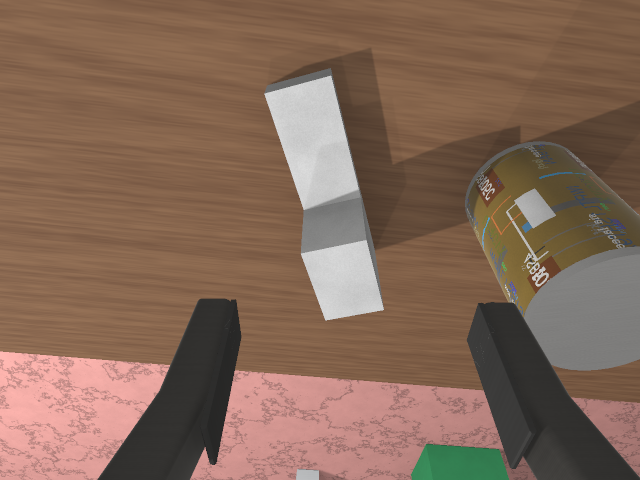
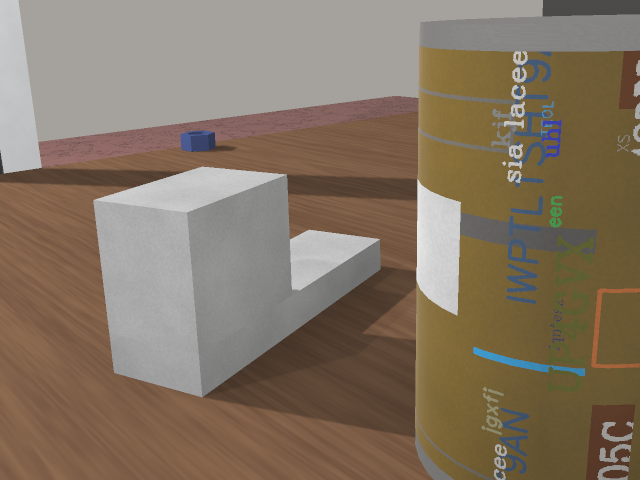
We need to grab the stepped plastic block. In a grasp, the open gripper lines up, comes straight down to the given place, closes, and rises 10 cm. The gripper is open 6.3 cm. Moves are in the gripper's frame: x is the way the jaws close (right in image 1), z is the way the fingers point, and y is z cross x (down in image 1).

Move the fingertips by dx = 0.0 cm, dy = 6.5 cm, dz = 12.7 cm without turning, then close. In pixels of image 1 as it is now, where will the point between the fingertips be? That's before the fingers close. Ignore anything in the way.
[336, 238]

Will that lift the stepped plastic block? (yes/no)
yes
